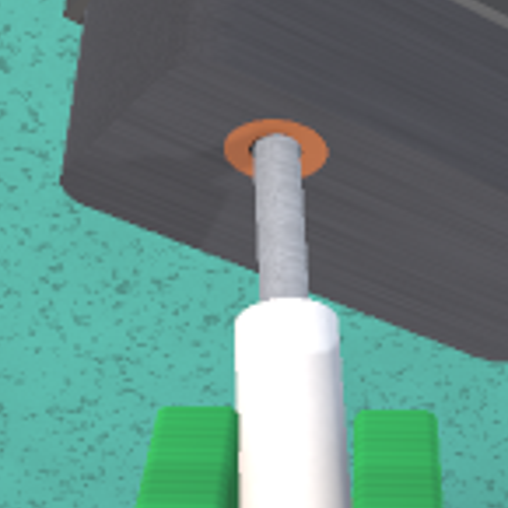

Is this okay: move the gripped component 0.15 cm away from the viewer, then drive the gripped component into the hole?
Not yet. Tilt the gripped component's tail end 5.2° to the left, pivoting on its tip. Then make that move, and push it straight in.
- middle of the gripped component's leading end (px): [276, 143]
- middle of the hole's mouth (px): [275, 150]
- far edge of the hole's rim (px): [274, 166]
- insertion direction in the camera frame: [0.01, -0.79, 0.61]
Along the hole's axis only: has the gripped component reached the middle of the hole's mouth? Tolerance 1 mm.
yes
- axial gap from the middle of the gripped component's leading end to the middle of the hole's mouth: 0.03 cm
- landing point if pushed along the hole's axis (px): [276, 140]
